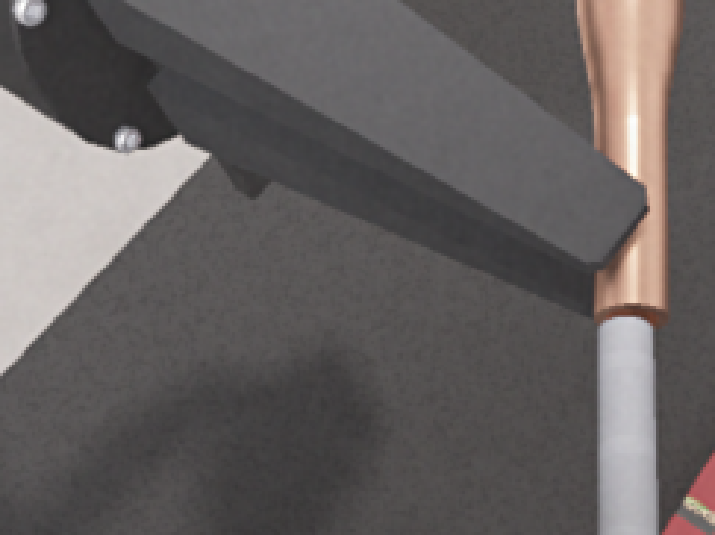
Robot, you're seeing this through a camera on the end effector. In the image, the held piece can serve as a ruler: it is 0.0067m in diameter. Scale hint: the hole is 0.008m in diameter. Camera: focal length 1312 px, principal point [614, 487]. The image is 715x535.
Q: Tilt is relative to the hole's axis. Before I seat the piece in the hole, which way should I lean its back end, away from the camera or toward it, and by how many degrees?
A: Away from the camera, by 8 degrees.
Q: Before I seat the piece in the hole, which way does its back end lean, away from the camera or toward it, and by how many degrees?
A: Toward the camera, by 8 degrees.
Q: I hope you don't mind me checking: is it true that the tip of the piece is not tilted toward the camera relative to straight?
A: Yes
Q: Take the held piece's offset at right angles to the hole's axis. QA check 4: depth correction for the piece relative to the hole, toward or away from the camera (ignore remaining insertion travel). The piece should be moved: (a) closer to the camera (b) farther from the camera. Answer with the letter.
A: b
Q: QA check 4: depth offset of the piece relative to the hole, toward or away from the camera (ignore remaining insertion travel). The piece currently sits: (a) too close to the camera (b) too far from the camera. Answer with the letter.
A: a
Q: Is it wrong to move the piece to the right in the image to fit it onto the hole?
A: No
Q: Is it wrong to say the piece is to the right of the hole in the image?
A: Yes
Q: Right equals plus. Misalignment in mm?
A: -0.9 mm
